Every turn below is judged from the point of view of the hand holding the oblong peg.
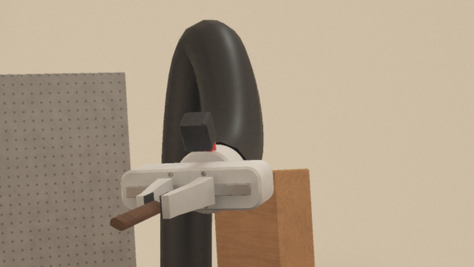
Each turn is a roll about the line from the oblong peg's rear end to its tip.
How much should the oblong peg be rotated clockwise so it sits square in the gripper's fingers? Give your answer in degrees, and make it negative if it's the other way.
28

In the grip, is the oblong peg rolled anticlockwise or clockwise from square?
Anticlockwise
